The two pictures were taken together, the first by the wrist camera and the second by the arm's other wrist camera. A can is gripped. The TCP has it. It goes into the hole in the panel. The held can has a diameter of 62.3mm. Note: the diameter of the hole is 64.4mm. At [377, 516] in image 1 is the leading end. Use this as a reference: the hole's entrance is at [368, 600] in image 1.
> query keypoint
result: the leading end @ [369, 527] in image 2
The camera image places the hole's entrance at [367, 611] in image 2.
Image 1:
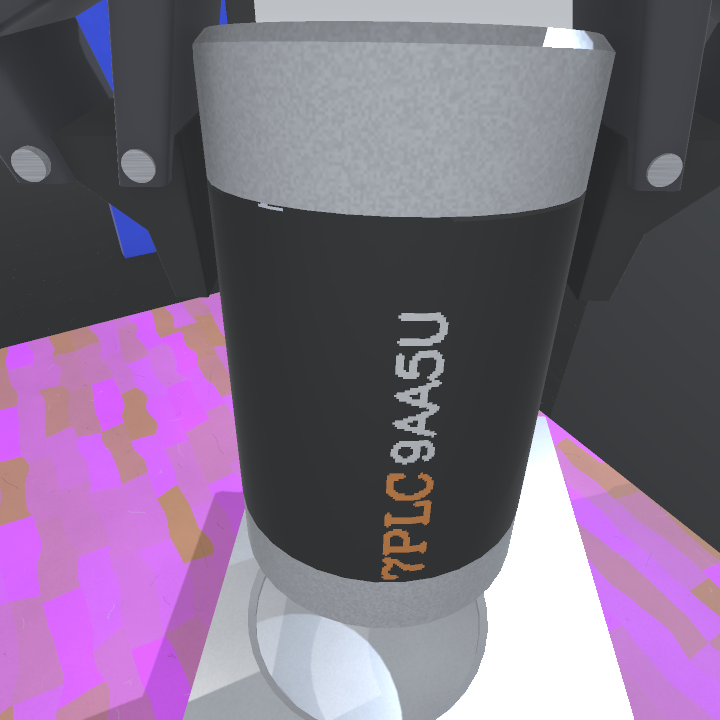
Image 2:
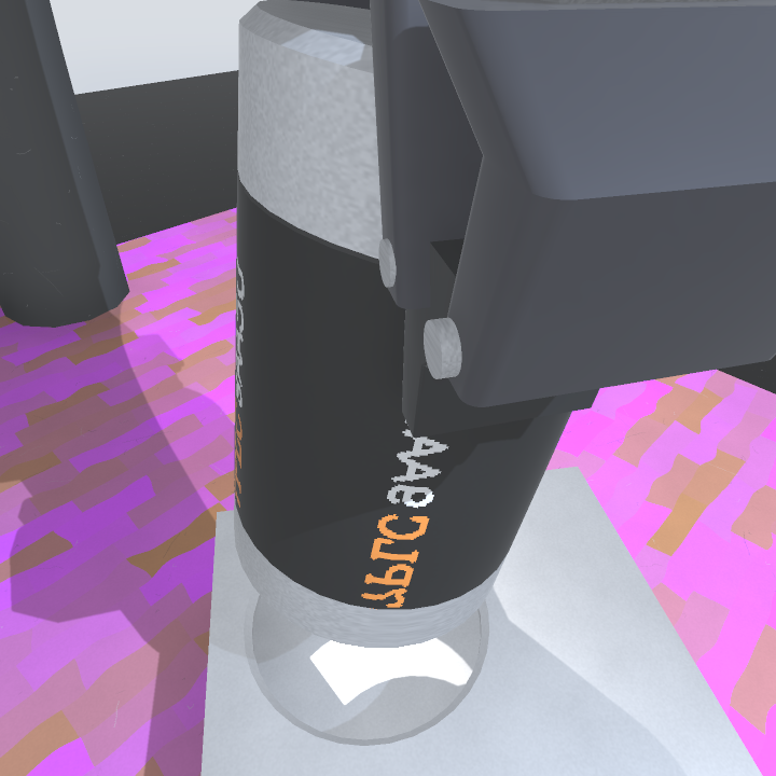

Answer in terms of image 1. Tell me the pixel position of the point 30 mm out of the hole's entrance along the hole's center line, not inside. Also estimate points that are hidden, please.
[371, 539]

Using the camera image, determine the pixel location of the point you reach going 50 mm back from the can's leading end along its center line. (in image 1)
[386, 332]

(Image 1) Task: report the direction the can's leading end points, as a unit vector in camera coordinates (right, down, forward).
[-0.02, 0.88, 0.48]

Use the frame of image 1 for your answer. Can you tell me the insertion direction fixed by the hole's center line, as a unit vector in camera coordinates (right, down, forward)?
[-0.02, 0.79, 0.61]

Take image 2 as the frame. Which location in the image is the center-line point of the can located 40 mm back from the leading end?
[398, 395]

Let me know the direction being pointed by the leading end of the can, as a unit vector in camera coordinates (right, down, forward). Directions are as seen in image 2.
[-0.16, 0.79, 0.58]

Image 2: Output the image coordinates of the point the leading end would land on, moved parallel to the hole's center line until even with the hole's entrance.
[369, 615]

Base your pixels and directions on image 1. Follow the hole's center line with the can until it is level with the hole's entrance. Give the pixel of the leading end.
[372, 599]

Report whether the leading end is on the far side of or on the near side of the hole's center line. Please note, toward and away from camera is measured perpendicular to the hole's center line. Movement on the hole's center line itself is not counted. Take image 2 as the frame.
near side

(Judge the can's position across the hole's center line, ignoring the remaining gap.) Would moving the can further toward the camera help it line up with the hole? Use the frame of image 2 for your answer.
No

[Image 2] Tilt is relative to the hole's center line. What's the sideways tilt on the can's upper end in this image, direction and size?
Right, 8°

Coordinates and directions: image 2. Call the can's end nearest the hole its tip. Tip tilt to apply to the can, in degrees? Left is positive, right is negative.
-8°

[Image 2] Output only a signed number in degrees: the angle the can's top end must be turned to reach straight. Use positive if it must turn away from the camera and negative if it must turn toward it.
-2

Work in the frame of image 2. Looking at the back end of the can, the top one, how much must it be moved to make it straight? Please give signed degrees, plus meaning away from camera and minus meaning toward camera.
-2°
